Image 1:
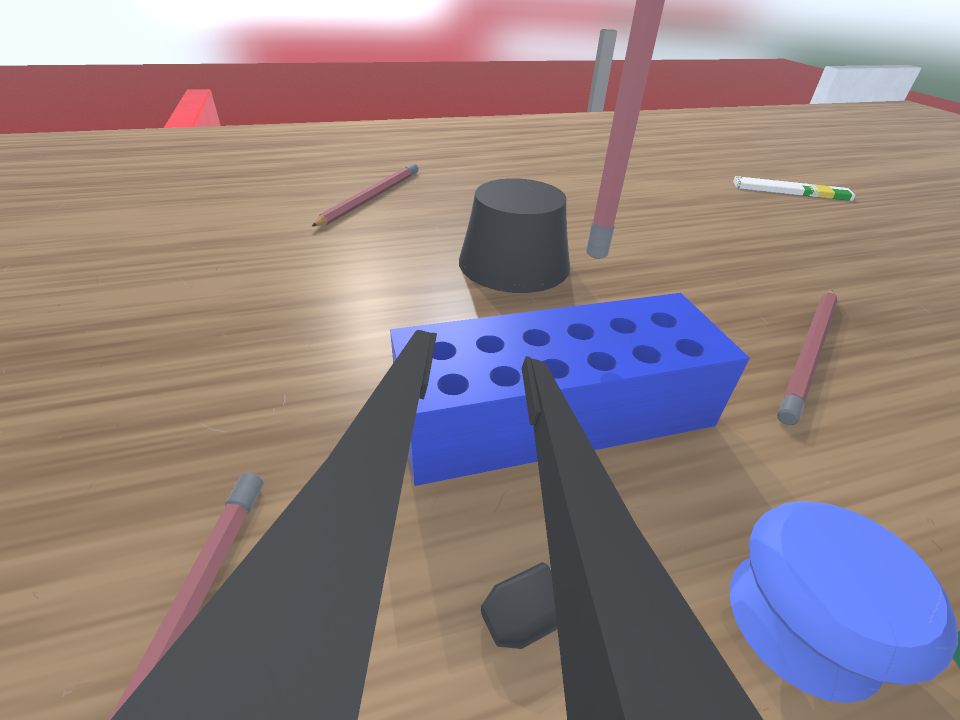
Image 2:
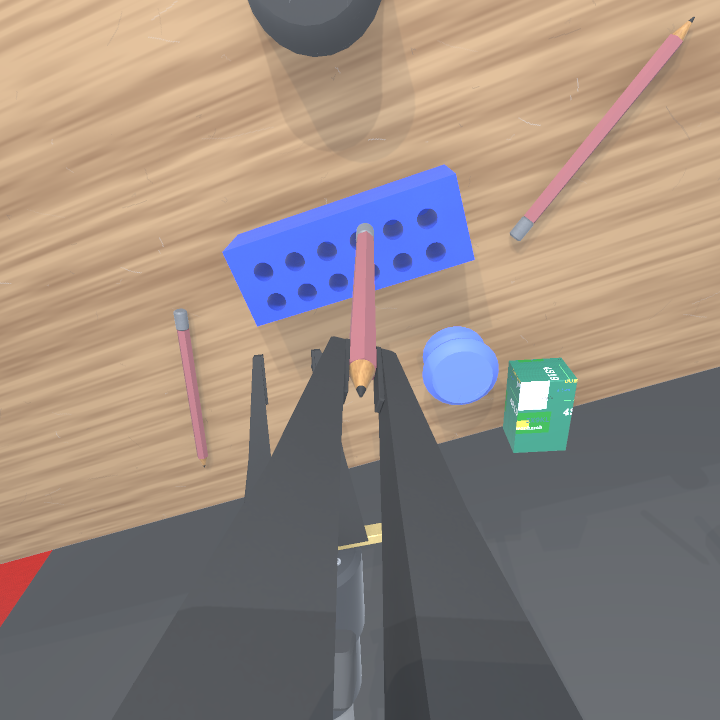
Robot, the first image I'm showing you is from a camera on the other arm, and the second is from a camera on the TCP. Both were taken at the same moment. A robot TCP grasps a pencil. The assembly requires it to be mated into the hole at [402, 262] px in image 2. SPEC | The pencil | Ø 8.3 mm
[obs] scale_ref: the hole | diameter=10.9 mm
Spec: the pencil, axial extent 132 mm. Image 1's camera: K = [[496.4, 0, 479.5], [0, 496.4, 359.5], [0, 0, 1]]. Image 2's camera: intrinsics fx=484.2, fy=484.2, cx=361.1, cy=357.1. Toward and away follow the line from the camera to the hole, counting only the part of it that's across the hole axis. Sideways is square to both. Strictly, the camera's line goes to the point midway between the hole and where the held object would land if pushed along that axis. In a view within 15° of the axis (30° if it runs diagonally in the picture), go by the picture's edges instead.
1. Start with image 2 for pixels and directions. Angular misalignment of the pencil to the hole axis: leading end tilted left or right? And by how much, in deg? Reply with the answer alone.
right, 1°

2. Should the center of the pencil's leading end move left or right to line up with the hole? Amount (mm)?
right, 16.3 mm

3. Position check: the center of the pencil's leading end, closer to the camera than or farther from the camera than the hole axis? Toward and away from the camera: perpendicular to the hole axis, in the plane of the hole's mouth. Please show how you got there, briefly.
Image 2: leading end at [365, 231], hole at [402, 262]
Image 1: leading end at [596, 254], hole at [646, 354]
Let g be the gap along the axis, d the offset away from image 2's camera, and s the offset to the right in image 2
s ≈ -16.3 mm
In image 2 it looks -18.8 mm out along the axis: 0.31 g + 0.95 d + 0.09 s = -18.8
In image 1 it looks 30.7 mm out along the axis: 0.81 g - 0.5 d + 0.31 s = 30.7
Solving: g = 27.4 mm, d = -27.2 mm
Final answer: closer

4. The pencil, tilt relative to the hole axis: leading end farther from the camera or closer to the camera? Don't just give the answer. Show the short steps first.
If it were straight, the pencil would be seen about 14° from end-on
It's seen about 17° from end-on
Its rear end leans 17 - 14 = 3° farther from the camera, so its leading end points closer to the camera
Final answer: closer

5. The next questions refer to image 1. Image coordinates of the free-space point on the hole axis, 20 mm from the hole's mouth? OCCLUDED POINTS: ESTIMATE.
[661, 309]

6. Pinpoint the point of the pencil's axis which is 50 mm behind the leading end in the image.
[626, 112]

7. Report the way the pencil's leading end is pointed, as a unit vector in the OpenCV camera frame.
[-0.02, 0.73, 0.68]

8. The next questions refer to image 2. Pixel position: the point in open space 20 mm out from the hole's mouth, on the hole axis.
[405, 274]

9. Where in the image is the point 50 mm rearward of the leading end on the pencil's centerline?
[364, 270]

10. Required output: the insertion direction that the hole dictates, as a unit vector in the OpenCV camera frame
[0.00, -0.48, 0.88]

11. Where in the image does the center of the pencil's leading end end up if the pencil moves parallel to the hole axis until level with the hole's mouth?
[364, 218]

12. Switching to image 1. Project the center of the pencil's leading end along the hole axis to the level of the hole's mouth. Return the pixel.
[584, 314]

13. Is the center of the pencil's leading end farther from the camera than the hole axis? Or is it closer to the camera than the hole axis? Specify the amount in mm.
farther, 16.6 mm

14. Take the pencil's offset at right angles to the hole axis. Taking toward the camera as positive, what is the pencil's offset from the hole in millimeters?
-16.6 mm
